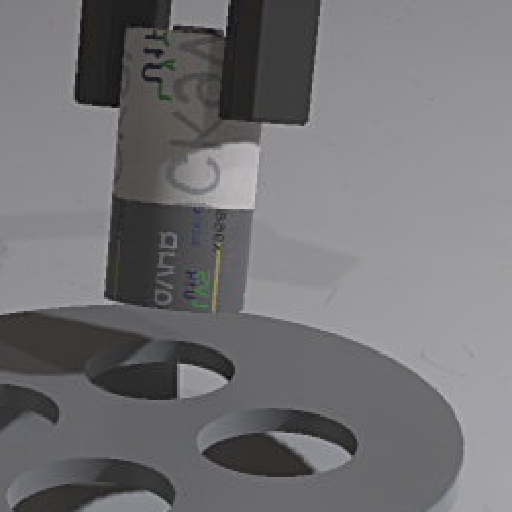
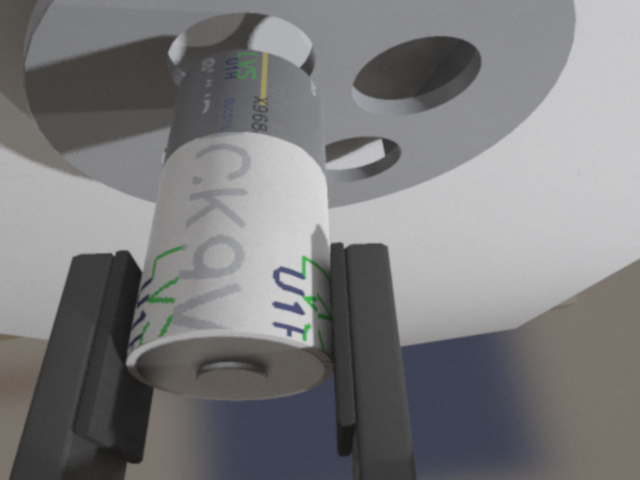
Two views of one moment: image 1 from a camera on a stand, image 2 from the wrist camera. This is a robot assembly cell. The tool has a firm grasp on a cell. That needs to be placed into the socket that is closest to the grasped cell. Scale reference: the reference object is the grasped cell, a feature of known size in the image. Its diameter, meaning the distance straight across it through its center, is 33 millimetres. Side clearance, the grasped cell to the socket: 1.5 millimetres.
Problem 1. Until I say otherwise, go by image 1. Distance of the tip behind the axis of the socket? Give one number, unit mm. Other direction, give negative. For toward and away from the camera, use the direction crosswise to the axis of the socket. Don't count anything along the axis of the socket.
2.8
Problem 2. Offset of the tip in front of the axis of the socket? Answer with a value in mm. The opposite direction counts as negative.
-2.8
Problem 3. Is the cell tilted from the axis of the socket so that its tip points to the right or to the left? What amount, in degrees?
5.0 degrees left
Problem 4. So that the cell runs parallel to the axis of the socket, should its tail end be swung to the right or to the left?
Left
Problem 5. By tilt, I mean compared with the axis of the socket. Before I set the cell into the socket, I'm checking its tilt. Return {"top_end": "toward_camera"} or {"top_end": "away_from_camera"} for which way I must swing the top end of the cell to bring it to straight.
{"top_end": "toward_camera"}
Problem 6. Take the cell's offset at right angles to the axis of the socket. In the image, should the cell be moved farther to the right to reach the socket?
No
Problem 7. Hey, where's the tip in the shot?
[173, 303]
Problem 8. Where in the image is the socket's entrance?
[159, 369]
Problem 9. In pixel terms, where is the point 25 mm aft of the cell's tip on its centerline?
[183, 195]
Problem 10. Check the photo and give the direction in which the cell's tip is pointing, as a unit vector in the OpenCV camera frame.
[-0.09, 0.96, 0.28]
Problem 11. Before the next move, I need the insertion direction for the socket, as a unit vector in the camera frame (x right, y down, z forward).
[0.00, 0.84, 0.54]
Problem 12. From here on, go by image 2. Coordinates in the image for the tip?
[250, 110]
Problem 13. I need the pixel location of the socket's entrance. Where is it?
[243, 66]
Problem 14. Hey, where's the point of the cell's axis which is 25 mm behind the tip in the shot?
[244, 196]
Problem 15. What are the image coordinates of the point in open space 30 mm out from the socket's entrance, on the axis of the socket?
[255, 176]
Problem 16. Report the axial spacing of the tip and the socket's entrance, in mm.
15.4
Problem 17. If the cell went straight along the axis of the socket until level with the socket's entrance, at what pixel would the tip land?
[244, 54]
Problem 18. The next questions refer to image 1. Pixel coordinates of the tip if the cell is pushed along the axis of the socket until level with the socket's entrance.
[173, 364]
